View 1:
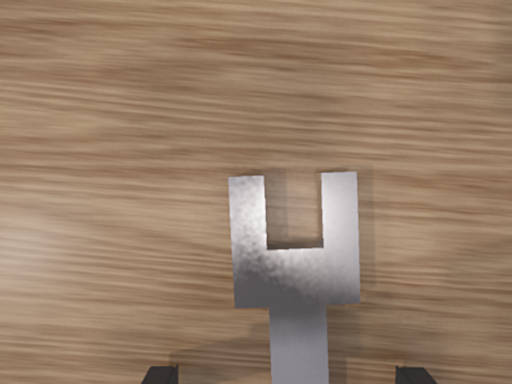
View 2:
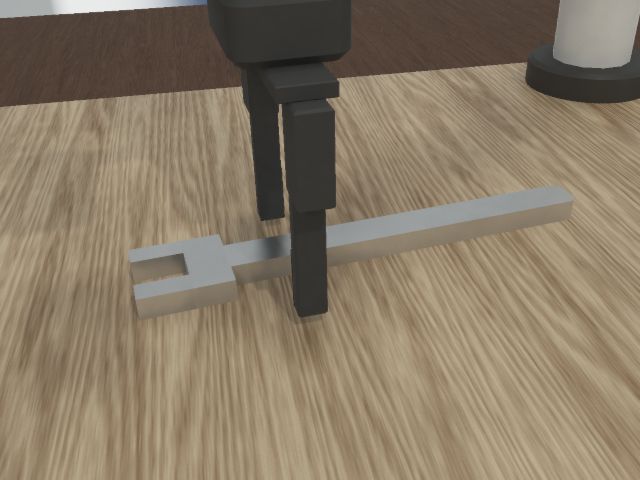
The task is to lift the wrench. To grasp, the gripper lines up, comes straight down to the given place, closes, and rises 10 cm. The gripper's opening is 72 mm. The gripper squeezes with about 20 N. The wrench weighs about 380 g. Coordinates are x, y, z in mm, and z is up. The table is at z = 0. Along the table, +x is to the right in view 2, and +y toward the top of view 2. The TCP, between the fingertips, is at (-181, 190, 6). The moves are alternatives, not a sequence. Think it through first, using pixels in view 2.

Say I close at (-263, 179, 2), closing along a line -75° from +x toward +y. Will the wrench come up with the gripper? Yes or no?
Open fingertips: (106, 242) and (106, 332)
Their height above the table: 2 mm
Way in: clear.
Between the pads: nothing. They close 5 mm to the side of it.
Answer: No

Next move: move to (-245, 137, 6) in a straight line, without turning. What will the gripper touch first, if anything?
Path of the gripper's tip: (288, 257) to (120, 335)
Height above the table: 6 mm to 6 mm
After 31 mm, a finger hits the wrench at (219, 241).
Answer: The wrench
